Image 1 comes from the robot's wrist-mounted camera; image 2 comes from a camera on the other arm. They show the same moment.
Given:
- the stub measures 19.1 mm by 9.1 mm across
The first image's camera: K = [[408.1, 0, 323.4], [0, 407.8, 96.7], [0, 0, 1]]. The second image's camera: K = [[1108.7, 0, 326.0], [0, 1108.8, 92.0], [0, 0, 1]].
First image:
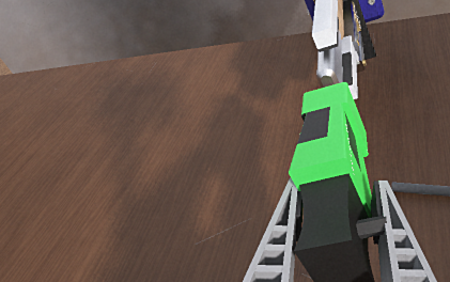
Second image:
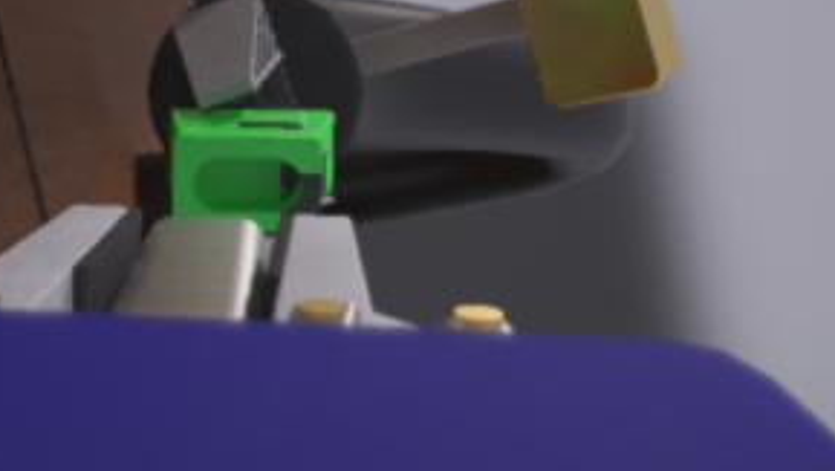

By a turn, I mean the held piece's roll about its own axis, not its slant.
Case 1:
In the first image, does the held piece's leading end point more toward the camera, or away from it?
Away
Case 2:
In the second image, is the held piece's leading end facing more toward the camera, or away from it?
Toward
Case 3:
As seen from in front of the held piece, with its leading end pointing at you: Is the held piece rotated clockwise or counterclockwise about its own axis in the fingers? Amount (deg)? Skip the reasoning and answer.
21° clockwise
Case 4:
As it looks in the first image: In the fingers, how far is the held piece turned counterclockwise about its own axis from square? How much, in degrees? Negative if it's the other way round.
21
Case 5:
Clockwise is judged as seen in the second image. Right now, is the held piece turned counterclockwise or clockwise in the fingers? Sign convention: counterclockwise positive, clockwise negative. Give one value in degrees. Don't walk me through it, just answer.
-21
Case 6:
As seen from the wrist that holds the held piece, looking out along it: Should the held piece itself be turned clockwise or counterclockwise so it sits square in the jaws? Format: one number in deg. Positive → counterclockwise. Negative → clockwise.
-21
